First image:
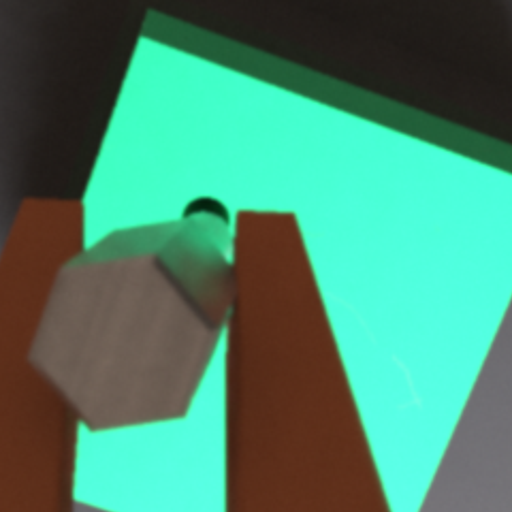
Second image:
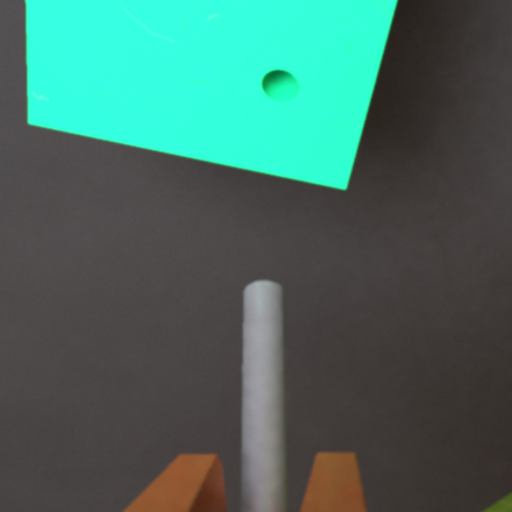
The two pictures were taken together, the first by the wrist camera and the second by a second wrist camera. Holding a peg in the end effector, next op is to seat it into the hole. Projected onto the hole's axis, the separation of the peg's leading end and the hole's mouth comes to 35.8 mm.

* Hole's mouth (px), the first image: (205, 220)
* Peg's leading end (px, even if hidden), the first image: (204, 240)
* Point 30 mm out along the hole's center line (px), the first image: (201, 300)
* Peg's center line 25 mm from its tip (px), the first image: (179, 271)
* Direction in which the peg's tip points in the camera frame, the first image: [0.01, -0.19, 0.98]
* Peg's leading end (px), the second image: (264, 289)
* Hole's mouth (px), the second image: (280, 85)
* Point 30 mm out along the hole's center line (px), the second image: (259, 216)
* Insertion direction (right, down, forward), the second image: [-0.04, -0.73, 0.68]
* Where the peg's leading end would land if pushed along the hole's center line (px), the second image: (287, 127)
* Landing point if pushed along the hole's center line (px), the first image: (208, 153)
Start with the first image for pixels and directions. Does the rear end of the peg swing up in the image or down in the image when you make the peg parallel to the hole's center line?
Down
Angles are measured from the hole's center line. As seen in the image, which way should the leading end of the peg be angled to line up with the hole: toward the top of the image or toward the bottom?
top
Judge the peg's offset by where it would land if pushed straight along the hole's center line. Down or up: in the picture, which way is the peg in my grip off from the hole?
up
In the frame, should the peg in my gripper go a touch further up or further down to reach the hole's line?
down
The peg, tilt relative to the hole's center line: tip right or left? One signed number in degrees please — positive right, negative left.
3
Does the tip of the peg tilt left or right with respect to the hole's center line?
Right
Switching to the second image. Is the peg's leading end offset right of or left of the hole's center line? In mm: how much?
2.0 mm right
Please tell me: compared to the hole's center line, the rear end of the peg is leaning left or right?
Right
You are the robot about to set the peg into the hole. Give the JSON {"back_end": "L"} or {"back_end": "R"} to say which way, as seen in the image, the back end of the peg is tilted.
{"back_end": "R"}
